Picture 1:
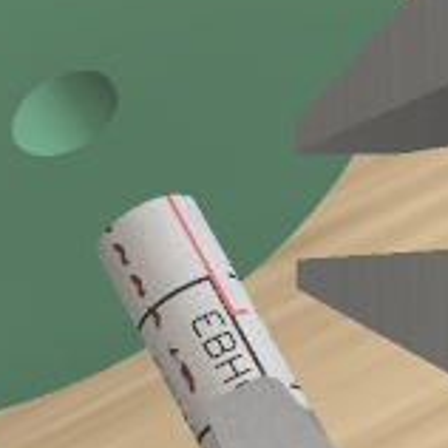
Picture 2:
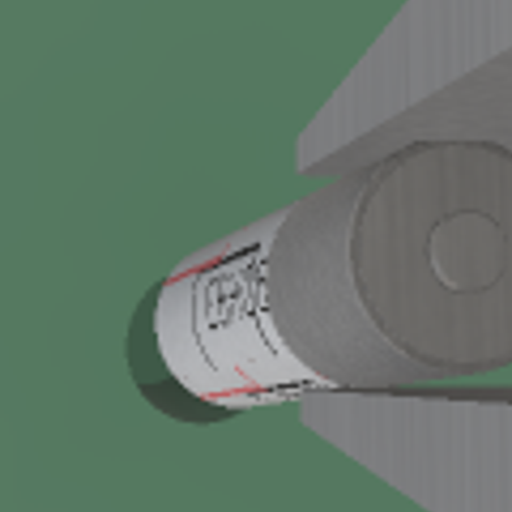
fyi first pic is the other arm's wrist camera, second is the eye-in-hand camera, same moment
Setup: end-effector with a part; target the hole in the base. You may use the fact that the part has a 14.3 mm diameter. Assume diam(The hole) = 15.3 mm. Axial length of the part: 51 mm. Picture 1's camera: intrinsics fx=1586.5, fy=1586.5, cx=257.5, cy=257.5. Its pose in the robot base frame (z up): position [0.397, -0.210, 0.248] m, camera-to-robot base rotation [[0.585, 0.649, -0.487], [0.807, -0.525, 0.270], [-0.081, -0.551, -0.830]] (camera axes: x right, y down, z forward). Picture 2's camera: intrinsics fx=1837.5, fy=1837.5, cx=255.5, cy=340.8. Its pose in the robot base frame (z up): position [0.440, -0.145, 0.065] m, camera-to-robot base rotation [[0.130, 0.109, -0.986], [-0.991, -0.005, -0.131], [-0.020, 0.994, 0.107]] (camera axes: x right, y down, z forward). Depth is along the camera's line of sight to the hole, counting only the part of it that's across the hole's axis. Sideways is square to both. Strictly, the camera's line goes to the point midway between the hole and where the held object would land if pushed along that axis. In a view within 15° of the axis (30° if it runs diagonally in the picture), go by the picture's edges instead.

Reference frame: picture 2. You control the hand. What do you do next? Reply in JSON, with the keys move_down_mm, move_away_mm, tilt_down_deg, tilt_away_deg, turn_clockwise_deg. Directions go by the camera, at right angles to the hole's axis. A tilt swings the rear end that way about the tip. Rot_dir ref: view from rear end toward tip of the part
{"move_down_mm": 2.9, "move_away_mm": 3.5, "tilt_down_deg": 10, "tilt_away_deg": 4, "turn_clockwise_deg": 0}
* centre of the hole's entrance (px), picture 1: (66, 114)
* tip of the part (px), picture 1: (145, 225)
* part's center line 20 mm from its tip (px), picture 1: (215, 354)
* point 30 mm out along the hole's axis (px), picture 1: (161, 277)
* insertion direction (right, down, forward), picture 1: [-0.46, -0.72, 0.52]
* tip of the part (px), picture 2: (236, 323)
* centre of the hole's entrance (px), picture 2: (204, 344)
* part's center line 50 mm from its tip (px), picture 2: (462, 253)
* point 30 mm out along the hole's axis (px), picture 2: (298, 386)
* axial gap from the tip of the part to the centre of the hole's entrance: 19.2 mm
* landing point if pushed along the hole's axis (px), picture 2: (182, 303)
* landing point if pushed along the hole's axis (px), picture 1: (86, 125)
